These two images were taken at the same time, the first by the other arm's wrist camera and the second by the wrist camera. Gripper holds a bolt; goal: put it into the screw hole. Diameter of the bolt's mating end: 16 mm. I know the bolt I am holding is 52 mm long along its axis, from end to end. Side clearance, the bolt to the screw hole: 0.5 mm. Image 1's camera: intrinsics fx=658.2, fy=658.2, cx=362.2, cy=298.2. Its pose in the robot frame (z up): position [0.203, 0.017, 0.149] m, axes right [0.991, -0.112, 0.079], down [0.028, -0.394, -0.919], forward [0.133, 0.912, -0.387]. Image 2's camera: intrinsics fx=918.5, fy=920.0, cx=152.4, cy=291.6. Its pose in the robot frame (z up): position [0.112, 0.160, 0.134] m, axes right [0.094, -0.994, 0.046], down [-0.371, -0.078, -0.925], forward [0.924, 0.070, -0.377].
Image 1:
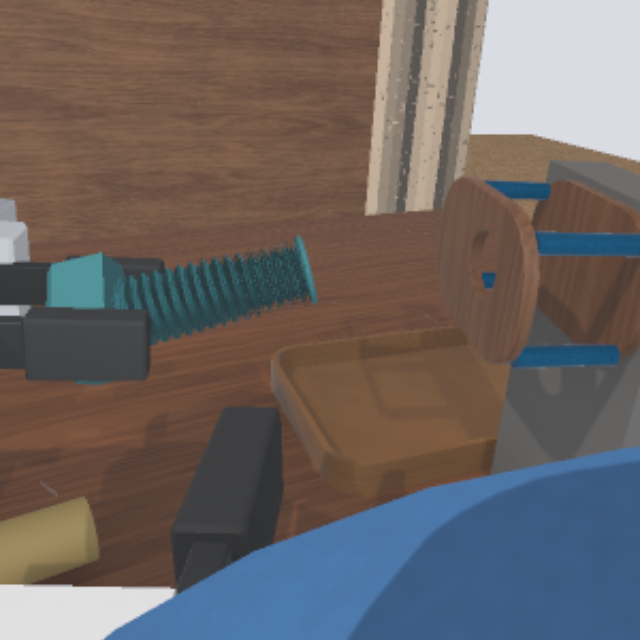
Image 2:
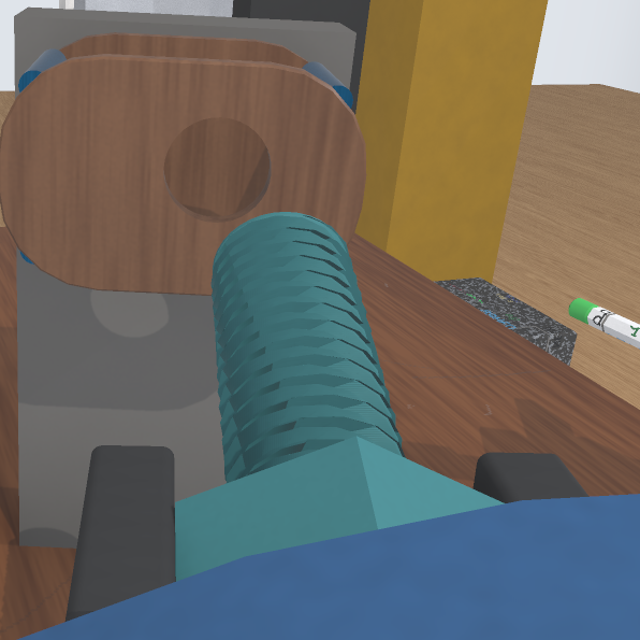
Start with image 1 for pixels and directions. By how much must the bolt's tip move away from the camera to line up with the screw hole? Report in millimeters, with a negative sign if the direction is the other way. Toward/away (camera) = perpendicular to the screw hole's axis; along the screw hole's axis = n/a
4.7
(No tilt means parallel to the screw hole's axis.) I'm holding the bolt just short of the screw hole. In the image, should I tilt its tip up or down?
Down
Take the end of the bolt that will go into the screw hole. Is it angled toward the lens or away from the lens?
Toward the lens
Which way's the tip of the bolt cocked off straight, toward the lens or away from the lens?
Toward
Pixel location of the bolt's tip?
(309, 269)
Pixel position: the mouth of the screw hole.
(482, 263)
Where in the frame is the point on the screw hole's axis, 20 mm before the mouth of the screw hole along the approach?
(401, 263)
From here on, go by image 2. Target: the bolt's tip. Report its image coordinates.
(279, 267)
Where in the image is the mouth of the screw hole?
(217, 171)
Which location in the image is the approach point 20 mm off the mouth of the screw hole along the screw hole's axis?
(224, 208)
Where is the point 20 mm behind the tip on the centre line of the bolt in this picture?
(300, 387)
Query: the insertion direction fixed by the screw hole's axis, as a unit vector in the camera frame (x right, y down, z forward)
[0.01, -0.38, 0.93]
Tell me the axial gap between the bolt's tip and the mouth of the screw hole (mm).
42.3 mm
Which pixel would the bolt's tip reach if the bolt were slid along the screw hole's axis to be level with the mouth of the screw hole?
(249, 172)
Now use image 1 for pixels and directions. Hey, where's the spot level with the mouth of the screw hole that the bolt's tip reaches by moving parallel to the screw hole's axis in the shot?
(490, 270)
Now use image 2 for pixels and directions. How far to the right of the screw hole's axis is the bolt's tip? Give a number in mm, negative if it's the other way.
4.7
